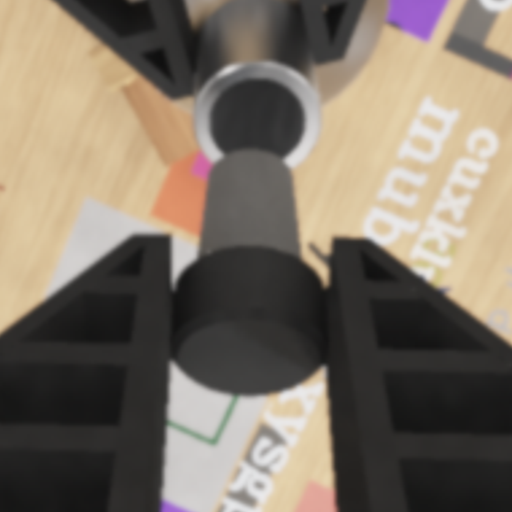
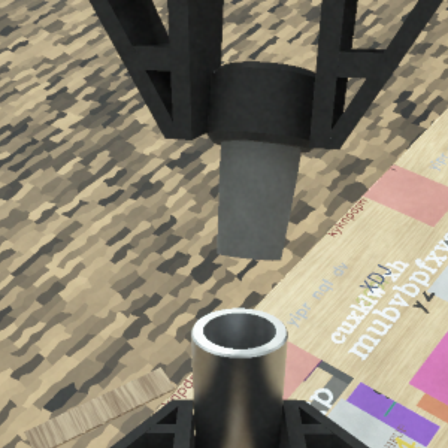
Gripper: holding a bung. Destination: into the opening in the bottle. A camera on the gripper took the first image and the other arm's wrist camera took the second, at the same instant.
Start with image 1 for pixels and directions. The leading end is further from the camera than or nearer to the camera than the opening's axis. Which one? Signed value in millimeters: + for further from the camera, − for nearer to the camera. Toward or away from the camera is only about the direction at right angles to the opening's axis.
1
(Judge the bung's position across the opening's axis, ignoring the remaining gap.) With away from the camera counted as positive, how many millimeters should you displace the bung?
-1 mm
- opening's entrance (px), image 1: [257, 123]
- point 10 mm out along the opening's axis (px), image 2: [240, 280]
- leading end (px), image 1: [250, 179]
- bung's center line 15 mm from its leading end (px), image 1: [249, 271]
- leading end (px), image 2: [249, 256]
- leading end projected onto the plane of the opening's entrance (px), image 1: [249, 132]
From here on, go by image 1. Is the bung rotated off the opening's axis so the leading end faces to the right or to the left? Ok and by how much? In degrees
1° right
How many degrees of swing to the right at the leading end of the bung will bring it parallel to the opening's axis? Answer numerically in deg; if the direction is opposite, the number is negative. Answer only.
-1
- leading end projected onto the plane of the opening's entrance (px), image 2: [247, 327]
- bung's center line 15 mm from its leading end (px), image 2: [259, 162]
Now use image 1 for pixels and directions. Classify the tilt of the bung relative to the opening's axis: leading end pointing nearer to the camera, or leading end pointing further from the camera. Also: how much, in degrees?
19° nearer
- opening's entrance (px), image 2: [239, 330]
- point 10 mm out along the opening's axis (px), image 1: [258, 156]
